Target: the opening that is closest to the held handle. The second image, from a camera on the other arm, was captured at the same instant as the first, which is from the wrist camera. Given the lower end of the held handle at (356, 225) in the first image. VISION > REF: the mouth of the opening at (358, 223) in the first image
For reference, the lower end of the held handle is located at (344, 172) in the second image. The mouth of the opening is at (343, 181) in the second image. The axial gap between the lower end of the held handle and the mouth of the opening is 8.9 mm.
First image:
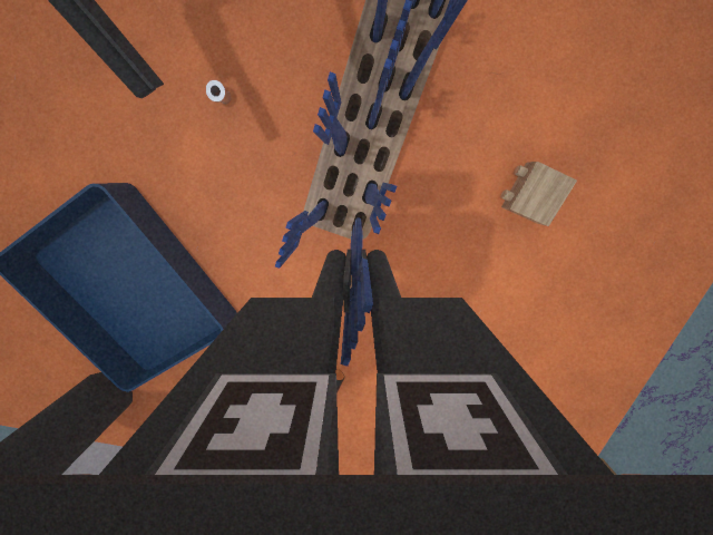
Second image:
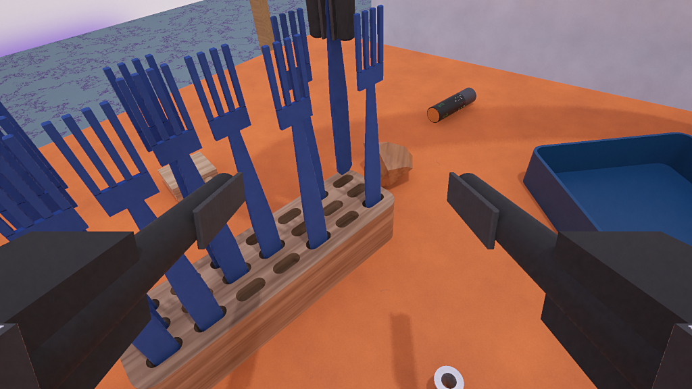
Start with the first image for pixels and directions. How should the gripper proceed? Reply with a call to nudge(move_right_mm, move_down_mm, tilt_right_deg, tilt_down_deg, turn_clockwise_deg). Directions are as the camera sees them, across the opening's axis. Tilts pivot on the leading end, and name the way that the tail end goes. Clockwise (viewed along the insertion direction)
nudge(1.9, -0.7, 0, 0, 0)
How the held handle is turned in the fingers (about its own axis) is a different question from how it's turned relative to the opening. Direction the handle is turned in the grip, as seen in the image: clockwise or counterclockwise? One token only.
clockwise
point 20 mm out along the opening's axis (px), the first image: (359, 227)
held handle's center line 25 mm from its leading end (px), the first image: (356, 231)
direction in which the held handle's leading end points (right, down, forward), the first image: [0.00, -0.31, 0.95]
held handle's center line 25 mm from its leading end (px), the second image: (342, 143)
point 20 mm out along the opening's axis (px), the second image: (341, 159)
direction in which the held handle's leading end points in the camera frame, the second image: [0.06, 0.74, 0.67]
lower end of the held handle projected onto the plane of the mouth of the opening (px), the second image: (345, 181)
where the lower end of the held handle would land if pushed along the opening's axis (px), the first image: (356, 223)
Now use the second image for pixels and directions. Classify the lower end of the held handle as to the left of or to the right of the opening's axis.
right
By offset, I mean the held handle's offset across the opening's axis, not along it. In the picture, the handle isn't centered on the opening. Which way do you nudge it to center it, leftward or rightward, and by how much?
Leftward, 2.0 mm
